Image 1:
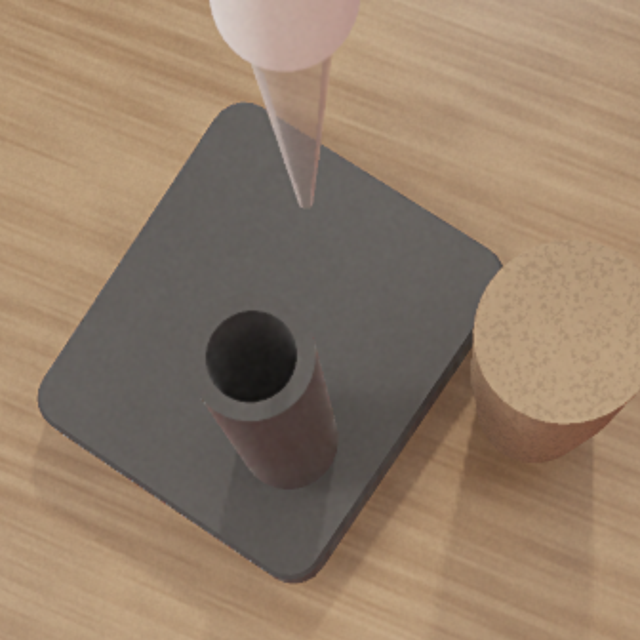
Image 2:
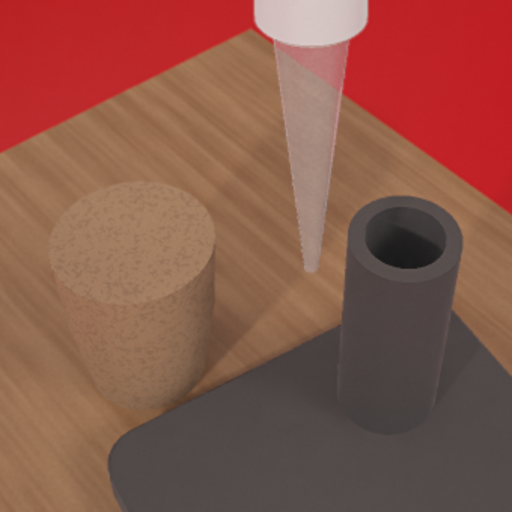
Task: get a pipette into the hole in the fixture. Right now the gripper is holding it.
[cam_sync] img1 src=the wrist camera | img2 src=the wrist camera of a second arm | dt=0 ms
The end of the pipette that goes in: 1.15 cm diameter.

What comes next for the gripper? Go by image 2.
Swing the pipette's tail end 6° toward the camera, pivoting on its tip. Shift the pipette 16.4 mm right and 16.9 mm away from the camera. Then slide it straight in.
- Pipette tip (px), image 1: [305, 201]
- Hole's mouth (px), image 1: [251, 356]
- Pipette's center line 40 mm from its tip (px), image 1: [290, 45]
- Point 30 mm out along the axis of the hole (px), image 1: [214, 275]
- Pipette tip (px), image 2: [311, 267]
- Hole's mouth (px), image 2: [405, 237]
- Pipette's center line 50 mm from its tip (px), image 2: [311, 11]
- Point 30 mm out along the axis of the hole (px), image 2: [420, 117]
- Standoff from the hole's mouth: 8.7 mm
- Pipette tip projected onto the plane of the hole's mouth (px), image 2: [310, 300]
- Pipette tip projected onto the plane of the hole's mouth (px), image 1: [311, 229]
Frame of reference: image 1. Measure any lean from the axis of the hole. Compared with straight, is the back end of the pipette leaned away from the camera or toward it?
Toward the camera
